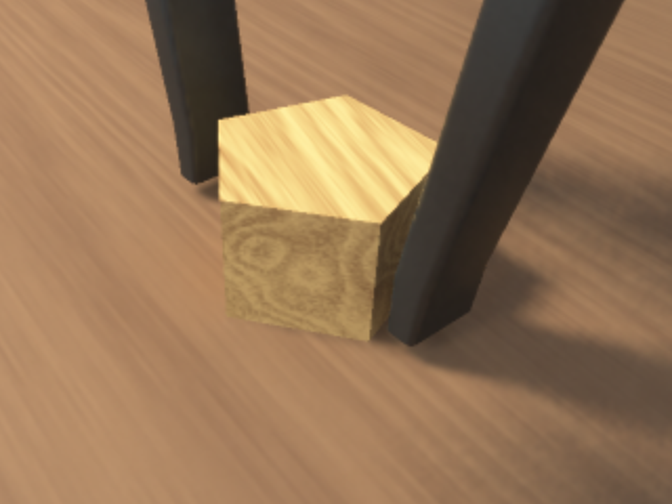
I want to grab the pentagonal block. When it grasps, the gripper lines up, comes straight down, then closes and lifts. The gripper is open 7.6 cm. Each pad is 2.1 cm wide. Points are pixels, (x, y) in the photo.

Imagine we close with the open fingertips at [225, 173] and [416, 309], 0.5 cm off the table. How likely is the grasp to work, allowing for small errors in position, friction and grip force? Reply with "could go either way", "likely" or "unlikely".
likely
